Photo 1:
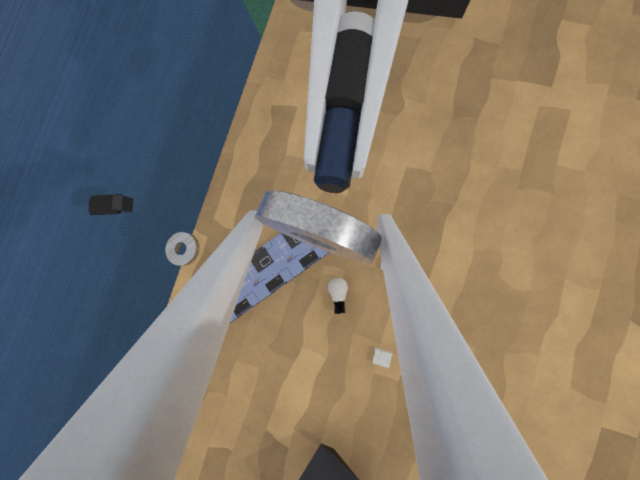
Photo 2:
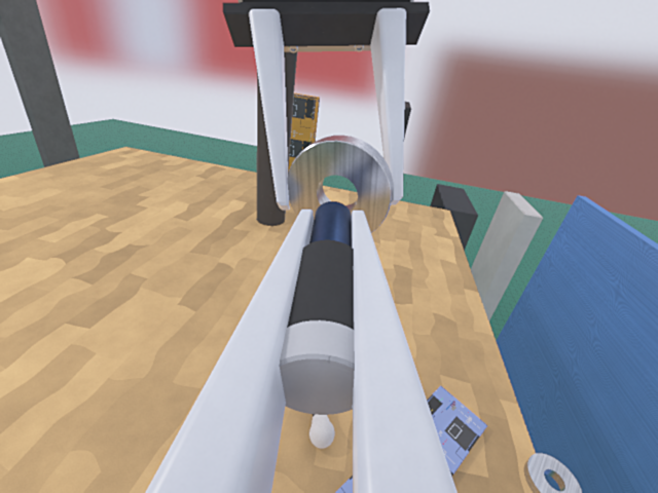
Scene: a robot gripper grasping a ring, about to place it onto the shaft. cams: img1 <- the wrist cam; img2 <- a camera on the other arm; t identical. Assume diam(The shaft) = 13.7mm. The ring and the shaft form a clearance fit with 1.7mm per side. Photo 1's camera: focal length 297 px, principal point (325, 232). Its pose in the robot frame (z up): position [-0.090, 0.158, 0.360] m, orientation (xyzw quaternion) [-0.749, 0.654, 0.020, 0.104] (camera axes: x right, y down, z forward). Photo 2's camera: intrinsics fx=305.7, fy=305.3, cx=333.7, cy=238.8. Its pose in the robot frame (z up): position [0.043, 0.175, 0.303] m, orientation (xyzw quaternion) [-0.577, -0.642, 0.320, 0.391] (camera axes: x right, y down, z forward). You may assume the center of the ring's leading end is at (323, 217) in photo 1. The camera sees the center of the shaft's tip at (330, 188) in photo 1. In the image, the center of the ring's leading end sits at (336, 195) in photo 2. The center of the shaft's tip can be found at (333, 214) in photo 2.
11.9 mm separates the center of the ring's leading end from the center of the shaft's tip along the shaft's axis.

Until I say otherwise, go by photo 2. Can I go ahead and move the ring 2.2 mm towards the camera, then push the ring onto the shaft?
Not yet. That move goes the wrong way. Tilt the ring's back end 12 deg left and 2 deg towards the camera, pivoting on its leading end. Shift the ring 2.2 mm away from the camera. Then slide it straight on.

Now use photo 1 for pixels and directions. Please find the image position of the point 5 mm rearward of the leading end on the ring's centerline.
(317, 230)

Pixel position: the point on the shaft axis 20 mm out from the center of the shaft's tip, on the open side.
(322, 241)

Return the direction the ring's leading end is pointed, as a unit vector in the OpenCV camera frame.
[0.36, -0.92, 0.13]

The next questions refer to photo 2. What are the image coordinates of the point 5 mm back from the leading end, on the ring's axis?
(339, 190)

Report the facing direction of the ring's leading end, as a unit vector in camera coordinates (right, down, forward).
[-0.25, 0.51, -0.82]

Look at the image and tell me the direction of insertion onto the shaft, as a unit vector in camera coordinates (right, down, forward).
[-0.04, 0.57, -0.82]

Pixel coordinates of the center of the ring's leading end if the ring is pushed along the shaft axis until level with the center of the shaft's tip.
(335, 209)

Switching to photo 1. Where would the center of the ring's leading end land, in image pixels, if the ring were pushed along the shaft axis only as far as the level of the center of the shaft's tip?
(328, 186)
